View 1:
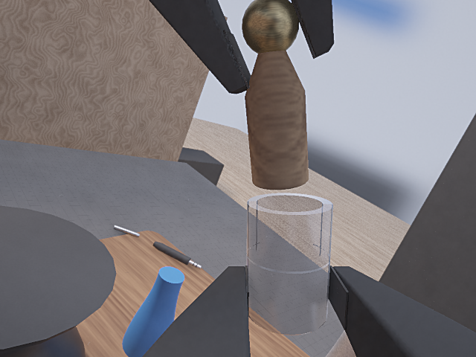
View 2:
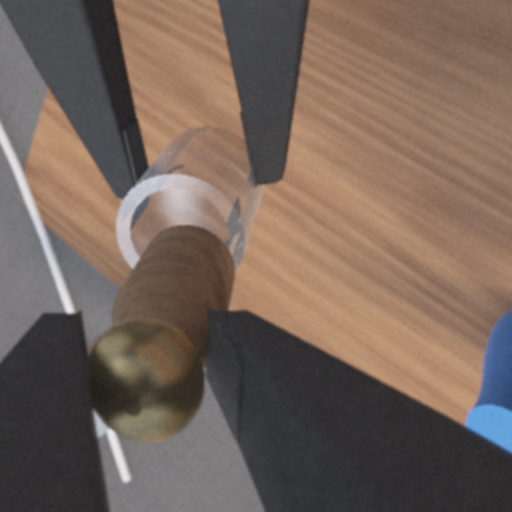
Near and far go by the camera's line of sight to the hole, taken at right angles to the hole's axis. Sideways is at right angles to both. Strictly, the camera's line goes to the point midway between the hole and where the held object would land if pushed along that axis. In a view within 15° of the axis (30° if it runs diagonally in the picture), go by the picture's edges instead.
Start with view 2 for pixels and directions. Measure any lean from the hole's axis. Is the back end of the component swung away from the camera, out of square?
No

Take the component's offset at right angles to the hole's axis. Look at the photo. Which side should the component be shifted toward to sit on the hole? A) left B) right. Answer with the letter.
A

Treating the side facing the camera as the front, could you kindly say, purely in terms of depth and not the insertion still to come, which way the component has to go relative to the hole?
Toward the front

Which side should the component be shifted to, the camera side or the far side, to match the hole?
The camera side, 2 mm.

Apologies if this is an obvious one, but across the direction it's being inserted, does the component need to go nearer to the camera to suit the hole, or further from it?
nearer
